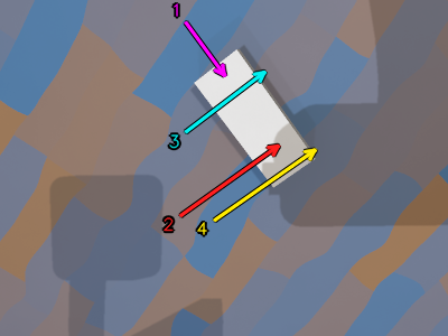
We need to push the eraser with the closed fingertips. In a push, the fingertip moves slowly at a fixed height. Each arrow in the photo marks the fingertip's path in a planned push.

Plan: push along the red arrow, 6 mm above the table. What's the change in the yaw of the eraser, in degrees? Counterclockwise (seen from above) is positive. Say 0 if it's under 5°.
33
